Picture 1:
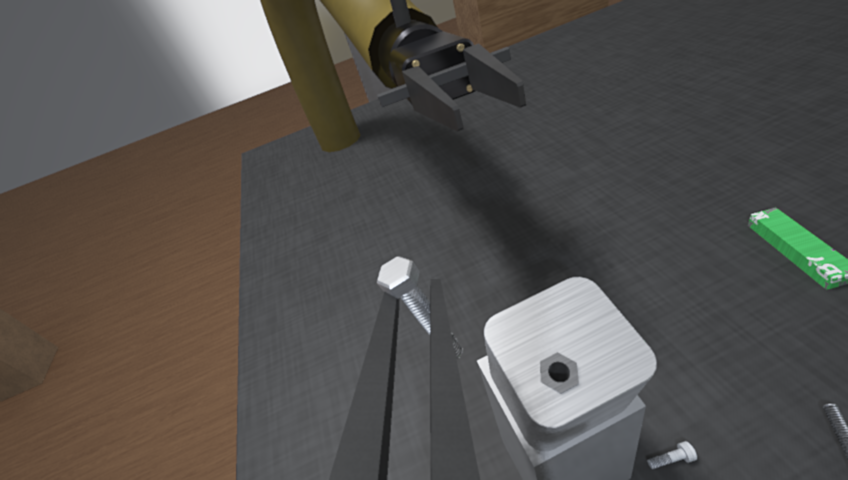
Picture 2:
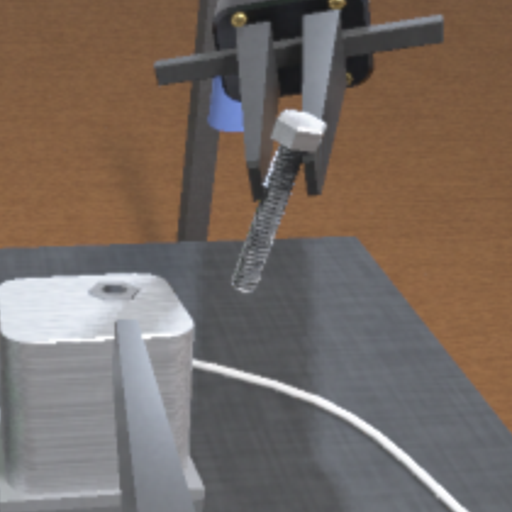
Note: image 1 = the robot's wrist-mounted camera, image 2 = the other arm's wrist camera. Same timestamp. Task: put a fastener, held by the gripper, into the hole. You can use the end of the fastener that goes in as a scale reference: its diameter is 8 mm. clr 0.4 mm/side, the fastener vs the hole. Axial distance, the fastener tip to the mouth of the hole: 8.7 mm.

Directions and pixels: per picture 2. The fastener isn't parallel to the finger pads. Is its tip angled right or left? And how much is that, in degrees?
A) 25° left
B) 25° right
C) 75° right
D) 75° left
A
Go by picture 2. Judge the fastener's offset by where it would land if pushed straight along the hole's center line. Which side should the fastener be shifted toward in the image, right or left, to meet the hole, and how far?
Left, 40.6 mm
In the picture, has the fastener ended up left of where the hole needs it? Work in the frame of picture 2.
No
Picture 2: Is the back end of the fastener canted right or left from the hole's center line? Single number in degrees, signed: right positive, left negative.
13
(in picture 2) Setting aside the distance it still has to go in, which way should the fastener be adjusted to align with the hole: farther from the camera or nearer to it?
Farther
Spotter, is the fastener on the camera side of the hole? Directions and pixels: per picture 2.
Yes
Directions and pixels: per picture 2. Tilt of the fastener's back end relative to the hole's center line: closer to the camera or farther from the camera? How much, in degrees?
closer, 12°
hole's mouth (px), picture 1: [559, 372]
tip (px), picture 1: [454, 352]
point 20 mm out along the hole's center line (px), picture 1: [563, 354]
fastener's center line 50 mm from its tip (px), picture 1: [401, 280]
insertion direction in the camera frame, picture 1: [0.17, 0.59, 0.79]
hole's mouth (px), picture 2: [114, 289]
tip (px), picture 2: [242, 285]
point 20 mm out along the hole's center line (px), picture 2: [114, 232]
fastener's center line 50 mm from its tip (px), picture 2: [295, 138]
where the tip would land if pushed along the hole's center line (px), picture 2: [241, 311]
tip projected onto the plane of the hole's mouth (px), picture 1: [456, 359]
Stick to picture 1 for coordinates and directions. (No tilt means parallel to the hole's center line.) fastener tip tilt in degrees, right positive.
15
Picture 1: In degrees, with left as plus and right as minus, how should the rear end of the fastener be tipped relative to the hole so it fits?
-15°
